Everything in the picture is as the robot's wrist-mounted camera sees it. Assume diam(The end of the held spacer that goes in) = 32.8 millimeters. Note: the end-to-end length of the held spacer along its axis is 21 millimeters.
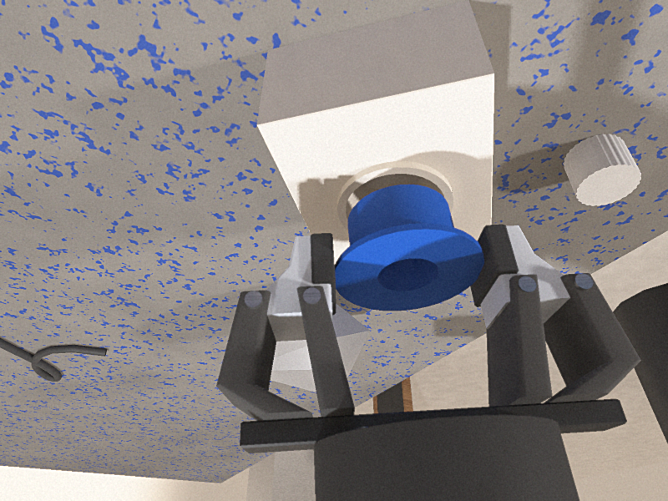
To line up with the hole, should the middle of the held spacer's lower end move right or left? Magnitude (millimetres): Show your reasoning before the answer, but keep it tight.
Leading end at [398, 219], hole at [394, 209]
Gap along the axis ≈ 7.9 mm
Pushed straight in, it lands at [396, 201]
Its miss has a component of 2.2 px right
Scale that way ≈ 3.01 px/mm
Offset = 2.2 / 3.01 = 0.7 mm
Answer: 0.7 mm left
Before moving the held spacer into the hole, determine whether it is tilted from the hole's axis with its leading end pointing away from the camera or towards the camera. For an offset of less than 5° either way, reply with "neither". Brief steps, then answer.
Leading end at [398, 219]
20 mm back along its center line: [407, 272]
If it were straight, that would be at [403, 271]
The difference has a component of 0.7 px away from the camera
At about 1.83 px/mm, that's 0.7 / 1.83 = 0.4 mm
Its tail end leans asin(0.4 / 20) = 1° that way, so its leading end points towards the camera
Answer: neither
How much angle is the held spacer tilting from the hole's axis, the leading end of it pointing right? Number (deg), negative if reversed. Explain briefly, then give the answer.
Leading end at [398, 219]
20 mm back along its center line: [407, 272]
If it were straight, that would be at [403, 271]
The difference has a component of 3.5 px right
At about 3.4 px/mm, that's 3.5 / 3.4 = 1.0 mm
Its tail end leans asin(1.0 / 20) = 3° that way, so its leading end points left
Answer: -3
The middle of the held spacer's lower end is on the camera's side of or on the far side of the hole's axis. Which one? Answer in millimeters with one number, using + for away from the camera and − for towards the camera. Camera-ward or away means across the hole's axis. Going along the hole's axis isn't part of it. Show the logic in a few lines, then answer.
Leading end at [398, 219], hole at [394, 209]
Gap along the axis ≈ 7.9 mm
Pushed straight in, it lands at [396, 201]
Its miss has a component of 7.6 px towards the camera
Scale that way ≈ 1.97 px/mm
Offset = 7.6 / 1.97 = 3.9 mm
Answer: -3.9
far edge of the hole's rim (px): [398, 238]
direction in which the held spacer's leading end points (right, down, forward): [-0.06, -0.81, 0.58]
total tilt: 3°
